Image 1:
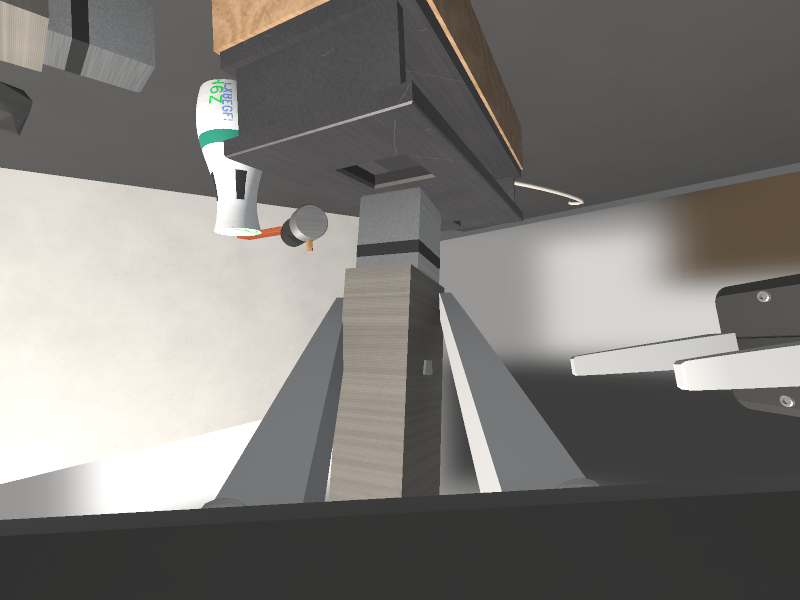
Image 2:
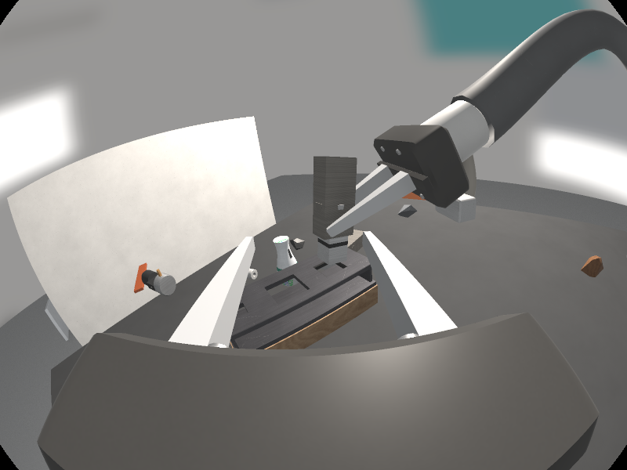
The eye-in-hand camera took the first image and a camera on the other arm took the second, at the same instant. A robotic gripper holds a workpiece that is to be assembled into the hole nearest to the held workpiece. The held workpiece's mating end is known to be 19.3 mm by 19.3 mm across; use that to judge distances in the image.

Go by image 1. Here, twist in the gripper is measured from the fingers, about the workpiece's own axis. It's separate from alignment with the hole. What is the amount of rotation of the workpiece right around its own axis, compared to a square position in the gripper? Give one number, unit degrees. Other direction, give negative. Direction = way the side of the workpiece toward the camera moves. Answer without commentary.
-24
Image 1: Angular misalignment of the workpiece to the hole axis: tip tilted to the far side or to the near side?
Far side
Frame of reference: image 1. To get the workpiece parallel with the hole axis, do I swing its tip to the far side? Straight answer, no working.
No
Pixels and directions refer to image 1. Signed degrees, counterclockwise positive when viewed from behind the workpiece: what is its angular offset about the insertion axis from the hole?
-3
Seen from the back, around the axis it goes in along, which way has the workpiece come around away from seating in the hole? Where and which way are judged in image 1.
Clockwise
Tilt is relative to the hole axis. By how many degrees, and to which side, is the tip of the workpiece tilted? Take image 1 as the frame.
5° to the right
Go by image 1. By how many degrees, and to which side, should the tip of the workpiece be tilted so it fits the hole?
5° to the left
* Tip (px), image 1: (402, 204)
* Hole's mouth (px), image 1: (387, 173)
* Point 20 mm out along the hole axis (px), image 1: (390, 235)
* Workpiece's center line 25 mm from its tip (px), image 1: (399, 281)
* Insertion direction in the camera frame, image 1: [-0.04, -1.00, 0.01]
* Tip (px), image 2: (331, 259)
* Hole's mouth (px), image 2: (329, 266)
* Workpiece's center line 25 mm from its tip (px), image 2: (332, 233)
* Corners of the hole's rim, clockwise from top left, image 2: (314, 267), (332, 258), (346, 266), (327, 276)
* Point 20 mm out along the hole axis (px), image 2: (327, 248)
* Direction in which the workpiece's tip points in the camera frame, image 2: [-0.01, 0.95, 0.32]
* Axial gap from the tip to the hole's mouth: 10.6 mm
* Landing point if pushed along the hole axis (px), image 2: (333, 268)
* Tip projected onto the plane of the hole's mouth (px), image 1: (401, 170)
